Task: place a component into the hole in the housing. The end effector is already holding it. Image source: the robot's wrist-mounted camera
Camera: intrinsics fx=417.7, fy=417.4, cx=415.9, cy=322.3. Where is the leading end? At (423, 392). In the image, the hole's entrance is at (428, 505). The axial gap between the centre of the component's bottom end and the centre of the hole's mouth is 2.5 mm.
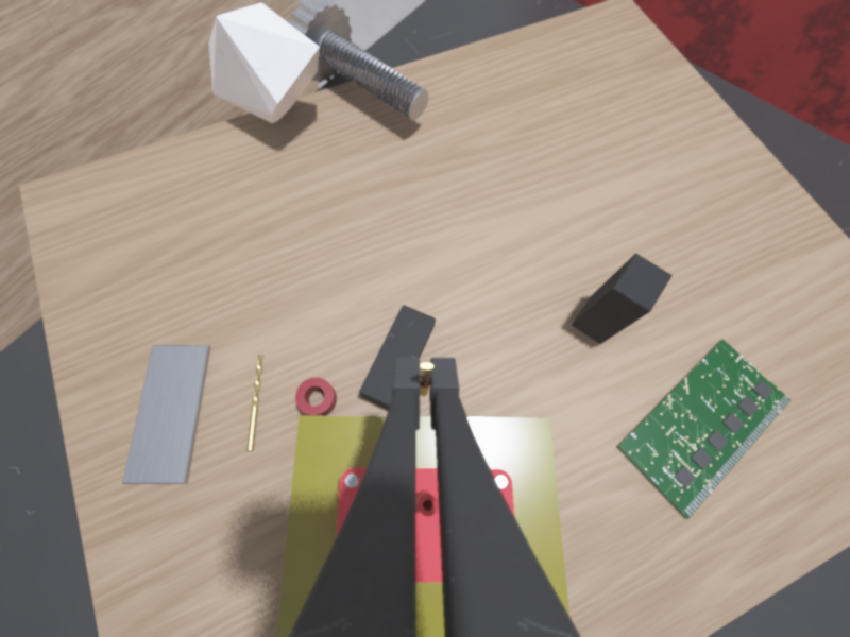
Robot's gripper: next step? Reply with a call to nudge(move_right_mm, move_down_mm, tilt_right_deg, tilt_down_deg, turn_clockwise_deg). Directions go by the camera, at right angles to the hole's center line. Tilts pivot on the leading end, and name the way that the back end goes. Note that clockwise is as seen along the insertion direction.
nudge(1.5, 40.4, 1, -2, 0)
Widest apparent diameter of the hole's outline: 12 px
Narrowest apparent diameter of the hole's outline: 11 px
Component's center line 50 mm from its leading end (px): (426, 366)
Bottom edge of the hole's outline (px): (428, 511)
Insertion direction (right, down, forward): [-0.02, 0.34, 0.94]
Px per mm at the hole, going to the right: 2.8
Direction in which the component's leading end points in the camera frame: [0.00, 0.30, 0.95]
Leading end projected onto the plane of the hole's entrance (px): (423, 393)
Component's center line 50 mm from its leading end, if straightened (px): (431, 359)
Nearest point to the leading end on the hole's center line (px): (428, 505)
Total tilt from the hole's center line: 3°
